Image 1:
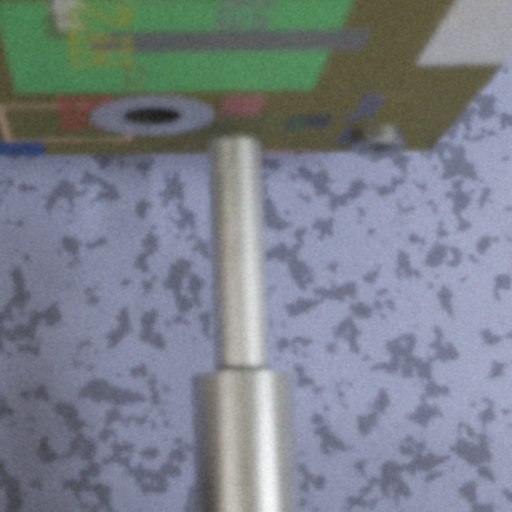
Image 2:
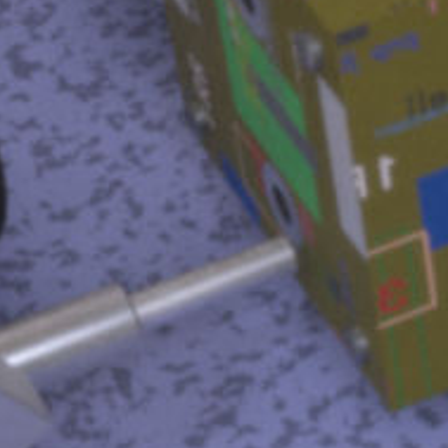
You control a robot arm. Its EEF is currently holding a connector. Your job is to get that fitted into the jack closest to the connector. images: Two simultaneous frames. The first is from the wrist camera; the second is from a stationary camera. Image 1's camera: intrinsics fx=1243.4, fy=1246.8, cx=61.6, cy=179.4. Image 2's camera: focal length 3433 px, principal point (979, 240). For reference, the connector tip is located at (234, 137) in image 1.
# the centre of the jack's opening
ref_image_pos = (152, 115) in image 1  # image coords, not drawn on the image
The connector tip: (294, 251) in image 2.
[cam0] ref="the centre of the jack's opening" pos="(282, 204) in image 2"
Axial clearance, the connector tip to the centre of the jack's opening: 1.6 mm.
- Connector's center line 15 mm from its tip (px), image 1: (240, 334)
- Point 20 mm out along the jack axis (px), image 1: (156, 381)
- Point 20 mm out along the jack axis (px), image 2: (98, 275)
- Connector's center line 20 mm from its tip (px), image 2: (108, 324)
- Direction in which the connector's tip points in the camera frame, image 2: [0.84, -0.36, 0.40]
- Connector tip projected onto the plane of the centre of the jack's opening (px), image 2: (308, 245)
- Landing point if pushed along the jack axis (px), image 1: (233, 118)
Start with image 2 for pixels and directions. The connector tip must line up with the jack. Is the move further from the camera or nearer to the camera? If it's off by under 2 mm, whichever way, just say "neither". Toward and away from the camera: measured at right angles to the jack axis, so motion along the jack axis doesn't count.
Further
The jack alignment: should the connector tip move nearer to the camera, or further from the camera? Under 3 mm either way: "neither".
Further
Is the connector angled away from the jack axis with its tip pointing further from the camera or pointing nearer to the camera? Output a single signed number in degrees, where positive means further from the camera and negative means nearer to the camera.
0
